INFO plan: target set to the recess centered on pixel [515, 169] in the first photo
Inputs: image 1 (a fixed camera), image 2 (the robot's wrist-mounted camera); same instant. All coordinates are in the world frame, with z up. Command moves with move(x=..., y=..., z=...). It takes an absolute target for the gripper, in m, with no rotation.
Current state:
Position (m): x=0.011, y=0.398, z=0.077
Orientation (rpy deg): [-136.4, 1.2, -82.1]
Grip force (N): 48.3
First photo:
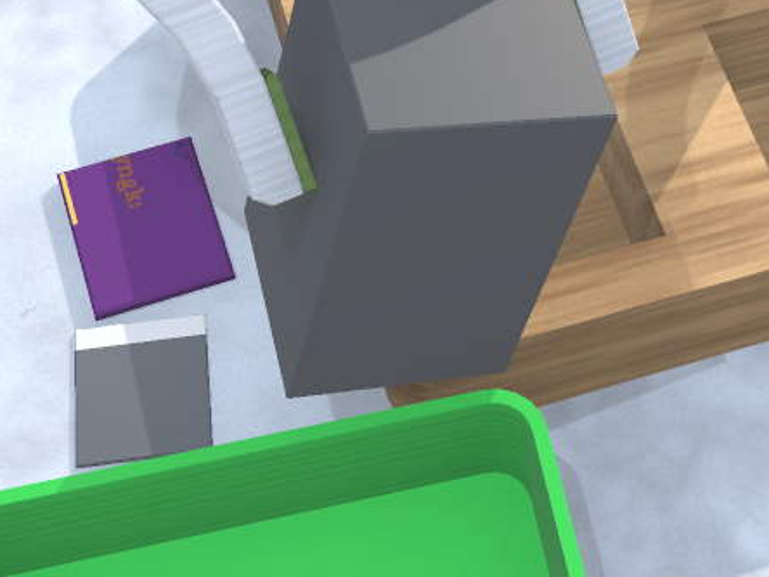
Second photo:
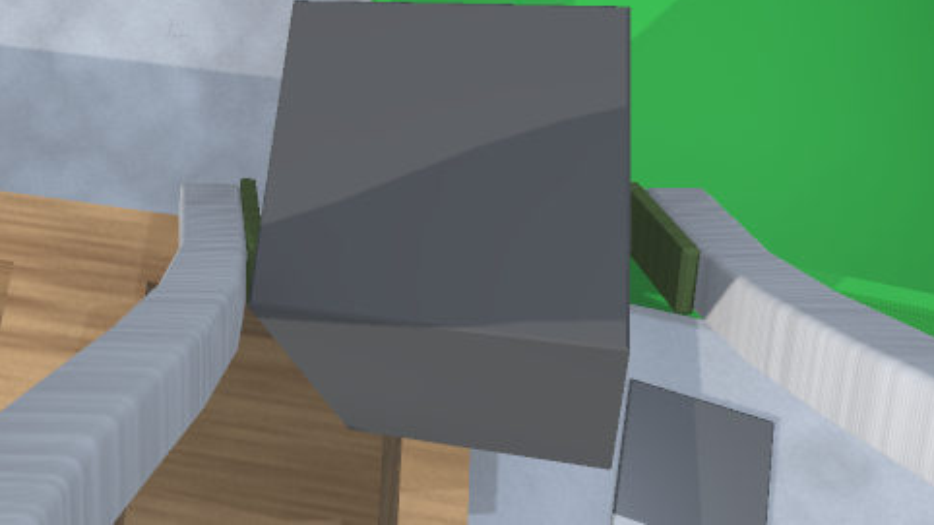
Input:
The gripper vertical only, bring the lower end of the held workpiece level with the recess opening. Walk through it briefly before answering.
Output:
Now at x=0.011, y=0.398, z=0.077
Move by x=0.000, y=0.000, z=-0.006
x: 0.011 + 0.000 = 0.011
y: 0.398 + 0.000 = 0.398
z: 0.077 - 0.006 = 0.071
So: move(x=0.011, y=0.398, z=0.071)
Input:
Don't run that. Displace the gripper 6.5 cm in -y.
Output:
move(x=0.011, y=0.333, z=0.077)
